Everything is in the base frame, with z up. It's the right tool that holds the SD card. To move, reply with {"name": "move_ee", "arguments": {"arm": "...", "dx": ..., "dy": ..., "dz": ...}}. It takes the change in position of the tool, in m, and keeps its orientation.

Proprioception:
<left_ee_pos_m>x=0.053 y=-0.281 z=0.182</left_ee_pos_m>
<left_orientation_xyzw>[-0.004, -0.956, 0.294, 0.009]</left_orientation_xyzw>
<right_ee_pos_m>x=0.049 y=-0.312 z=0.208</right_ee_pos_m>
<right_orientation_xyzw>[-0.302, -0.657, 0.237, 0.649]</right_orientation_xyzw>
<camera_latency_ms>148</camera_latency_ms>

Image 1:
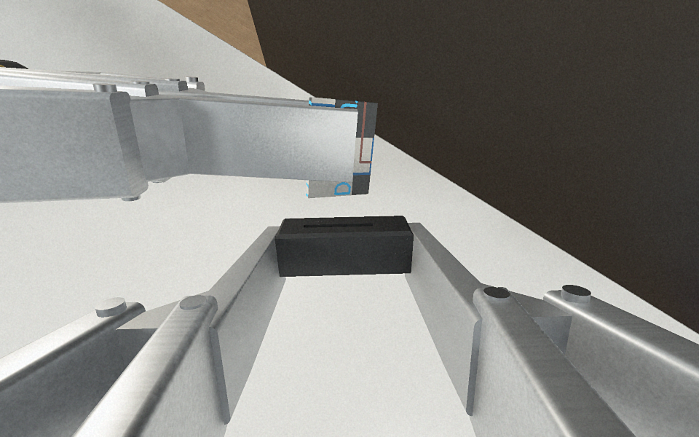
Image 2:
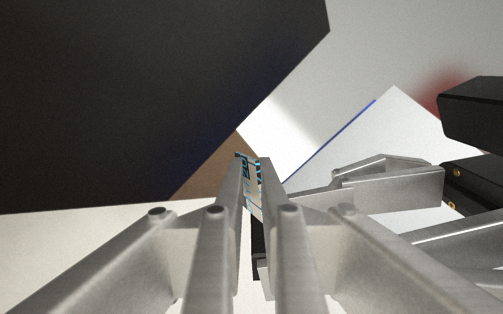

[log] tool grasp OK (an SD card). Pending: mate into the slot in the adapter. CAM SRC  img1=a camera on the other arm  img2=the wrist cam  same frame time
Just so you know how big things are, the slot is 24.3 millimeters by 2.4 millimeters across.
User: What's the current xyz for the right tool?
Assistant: x=0.049 y=-0.312 z=0.208
